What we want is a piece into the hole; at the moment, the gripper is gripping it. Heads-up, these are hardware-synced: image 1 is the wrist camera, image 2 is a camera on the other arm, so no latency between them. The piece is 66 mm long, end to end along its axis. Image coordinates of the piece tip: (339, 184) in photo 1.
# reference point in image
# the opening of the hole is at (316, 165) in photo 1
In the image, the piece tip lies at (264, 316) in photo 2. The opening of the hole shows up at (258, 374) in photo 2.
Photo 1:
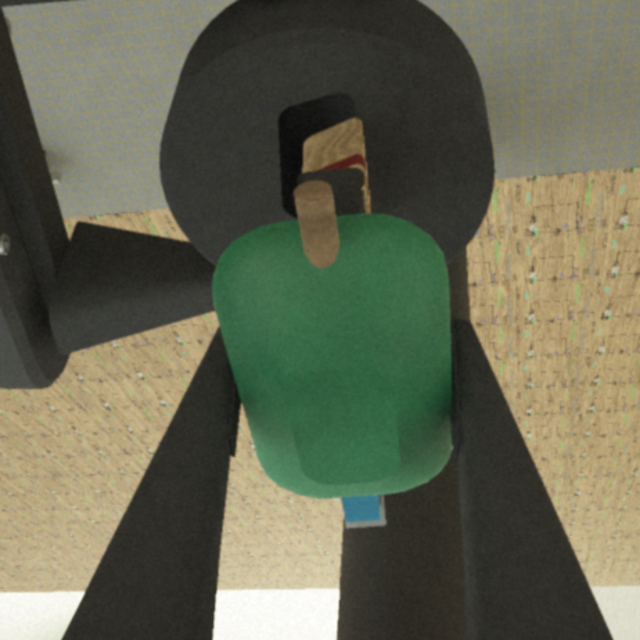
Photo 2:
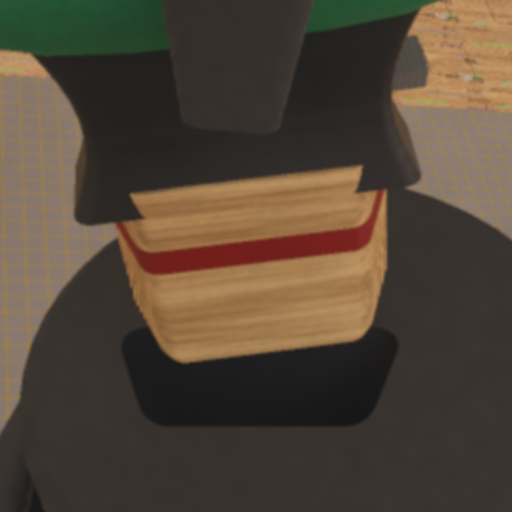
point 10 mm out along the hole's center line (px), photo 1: (314, 195)
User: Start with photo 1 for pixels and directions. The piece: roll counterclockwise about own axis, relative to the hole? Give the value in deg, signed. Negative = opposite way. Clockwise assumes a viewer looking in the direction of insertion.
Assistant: 7.0
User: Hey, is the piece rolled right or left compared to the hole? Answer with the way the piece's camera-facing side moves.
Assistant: left
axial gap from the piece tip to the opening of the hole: 5.0 mm
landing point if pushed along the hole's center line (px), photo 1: (340, 169)
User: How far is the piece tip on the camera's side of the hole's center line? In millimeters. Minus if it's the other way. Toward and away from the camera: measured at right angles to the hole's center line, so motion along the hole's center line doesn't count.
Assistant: -0.6
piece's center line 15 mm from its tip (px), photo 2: (252, 220)
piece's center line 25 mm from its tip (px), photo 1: (341, 260)
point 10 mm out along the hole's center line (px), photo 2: (254, 320)
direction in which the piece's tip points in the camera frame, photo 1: [-0.02, -0.69, 0.72]
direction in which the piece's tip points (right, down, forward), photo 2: [0.06, 0.62, 0.78]
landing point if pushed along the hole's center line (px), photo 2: (266, 344)
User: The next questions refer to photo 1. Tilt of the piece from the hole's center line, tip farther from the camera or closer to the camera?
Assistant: farther
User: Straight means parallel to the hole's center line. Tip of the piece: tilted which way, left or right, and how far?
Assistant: 2.1° to the left
